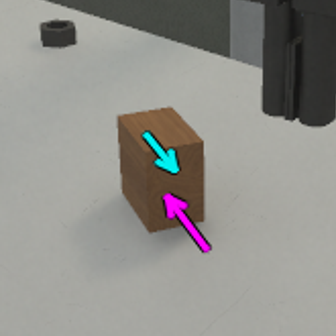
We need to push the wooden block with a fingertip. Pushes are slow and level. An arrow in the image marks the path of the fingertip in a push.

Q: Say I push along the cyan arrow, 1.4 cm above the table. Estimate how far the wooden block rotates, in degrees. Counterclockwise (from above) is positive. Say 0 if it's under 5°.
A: -34
